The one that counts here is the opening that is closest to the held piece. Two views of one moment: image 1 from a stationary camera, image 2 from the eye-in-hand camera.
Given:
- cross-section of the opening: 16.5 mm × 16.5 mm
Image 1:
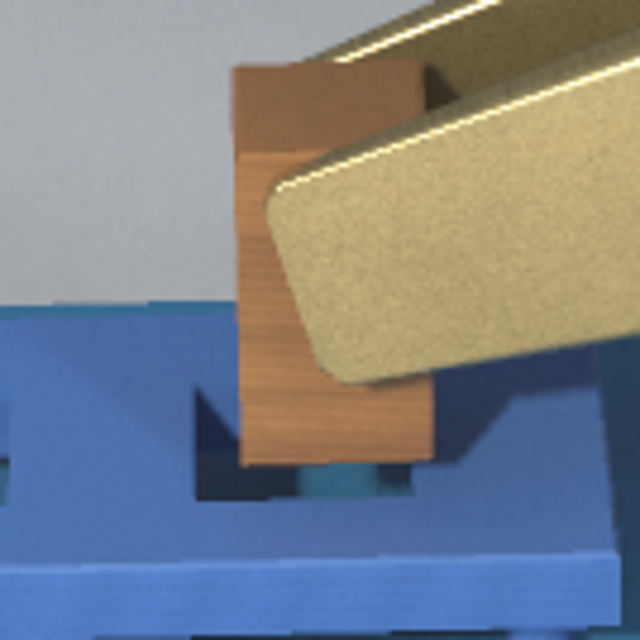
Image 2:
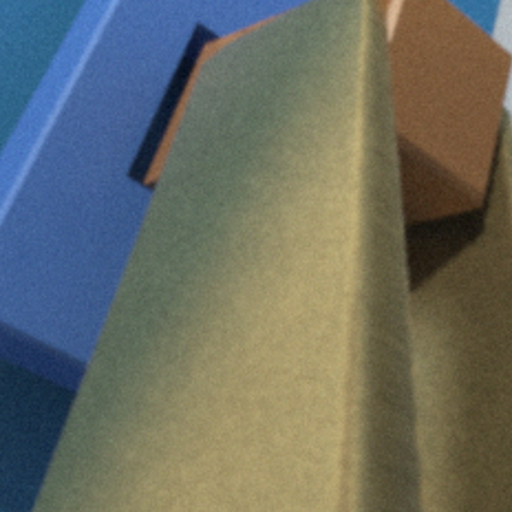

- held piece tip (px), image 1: [334, 417]
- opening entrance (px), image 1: [302, 438]
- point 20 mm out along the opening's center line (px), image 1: [298, 213]
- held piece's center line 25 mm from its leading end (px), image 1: [329, 130]
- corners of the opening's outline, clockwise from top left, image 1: [193, 381], [407, 376], [415, 496], [194, 502]
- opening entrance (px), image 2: [232, 139]
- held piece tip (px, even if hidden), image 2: [231, 151]
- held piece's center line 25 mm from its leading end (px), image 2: [428, 87]
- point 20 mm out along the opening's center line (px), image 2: [377, 88]
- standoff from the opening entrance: 2 mm
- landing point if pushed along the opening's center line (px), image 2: [215, 156]
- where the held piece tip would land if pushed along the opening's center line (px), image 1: [334, 444]
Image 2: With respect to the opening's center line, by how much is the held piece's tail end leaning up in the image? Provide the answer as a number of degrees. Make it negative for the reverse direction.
-0.4
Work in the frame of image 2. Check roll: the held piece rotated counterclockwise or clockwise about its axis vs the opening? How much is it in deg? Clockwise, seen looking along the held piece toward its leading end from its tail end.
counterclockwise, 0.3°
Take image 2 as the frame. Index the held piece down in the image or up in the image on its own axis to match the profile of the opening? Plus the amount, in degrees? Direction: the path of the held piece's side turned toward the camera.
up, 0.3°
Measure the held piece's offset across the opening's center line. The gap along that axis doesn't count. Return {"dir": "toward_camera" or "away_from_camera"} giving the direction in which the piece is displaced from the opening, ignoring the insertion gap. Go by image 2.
{"dir": "toward_camera"}
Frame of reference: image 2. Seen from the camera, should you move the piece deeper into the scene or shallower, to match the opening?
Deeper
